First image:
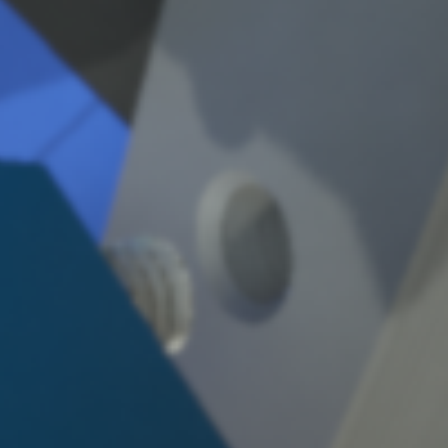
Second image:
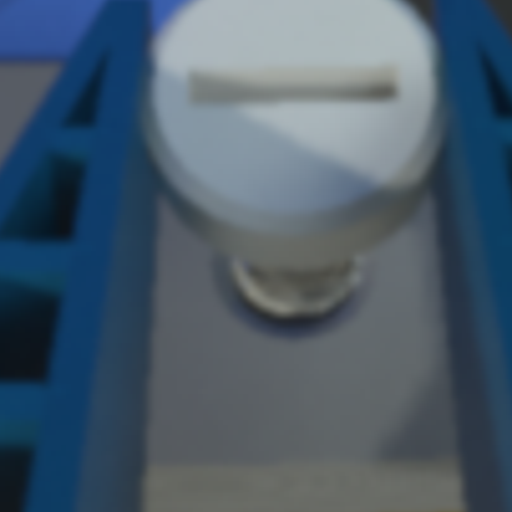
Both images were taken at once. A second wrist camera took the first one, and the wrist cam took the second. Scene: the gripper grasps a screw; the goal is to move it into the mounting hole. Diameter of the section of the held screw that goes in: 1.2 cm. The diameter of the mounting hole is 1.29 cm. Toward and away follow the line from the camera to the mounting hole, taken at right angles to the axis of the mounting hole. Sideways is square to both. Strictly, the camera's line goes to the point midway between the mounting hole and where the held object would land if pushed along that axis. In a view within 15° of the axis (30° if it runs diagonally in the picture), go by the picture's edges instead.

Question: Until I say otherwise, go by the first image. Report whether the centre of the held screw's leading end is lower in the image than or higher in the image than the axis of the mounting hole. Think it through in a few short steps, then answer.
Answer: Leading end at (160, 294), mounting hole at (242, 247)
Gap along the axis ≈ 13.3 mm
Pushed straight in, it lands at (268, 270)
Its miss has a component of 28.5 px down in the image
Scale that way ≈ 9.59 px/mm
Offset = 28.5 / 9.59 = 3.0 mm
Answer: Lower

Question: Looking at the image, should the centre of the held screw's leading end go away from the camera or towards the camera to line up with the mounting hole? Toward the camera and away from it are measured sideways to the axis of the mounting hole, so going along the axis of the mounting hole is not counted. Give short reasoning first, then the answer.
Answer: The first image: leading end at (160, 294), mounting hole at (242, 247)
The second image: leading end at (297, 256), mounting hole at (294, 262)
Let g be the gap along the axis, d the offset away from the first image's camera, and s the offset downward in the first image
s ≈ 3.0 mm
In the first image it looks 8.6 mm out along the axis: 0.81 g + 0.59 d - 0.01 s = 8.6
In the second image it looks 0.3 mm across the axis (right is positive): -0.69 d - 0.72 s = 0.3
Solving: g = 13.3 mm, d = -3.6 mm
Answer: Away

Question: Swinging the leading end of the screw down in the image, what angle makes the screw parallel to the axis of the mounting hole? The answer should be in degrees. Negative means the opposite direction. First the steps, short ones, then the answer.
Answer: Leading end at (160, 294)
10 mm back along its center line: (71, 312)
If it were straight, that would be at (71, 312)
The difference has a component of 0.0 px up in the image
At about 10.59 px/mm, that's 0.0 / 10.59 = 0.0 mm
Its back end leans asin(0.0 / 10) = 0° that way
Answer: 0
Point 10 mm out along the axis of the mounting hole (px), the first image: (163, 263)
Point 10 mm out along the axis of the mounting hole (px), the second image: (293, 224)
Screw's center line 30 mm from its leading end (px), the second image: (294, 108)
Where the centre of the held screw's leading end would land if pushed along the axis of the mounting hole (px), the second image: (298, 305)

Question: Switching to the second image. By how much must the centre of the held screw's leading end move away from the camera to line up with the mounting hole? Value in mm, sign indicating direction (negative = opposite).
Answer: 4.6

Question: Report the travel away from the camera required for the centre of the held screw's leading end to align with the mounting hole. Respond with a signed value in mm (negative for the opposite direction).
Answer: 4.6

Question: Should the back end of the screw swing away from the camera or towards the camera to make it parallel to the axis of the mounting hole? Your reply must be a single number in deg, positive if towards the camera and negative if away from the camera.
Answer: 0
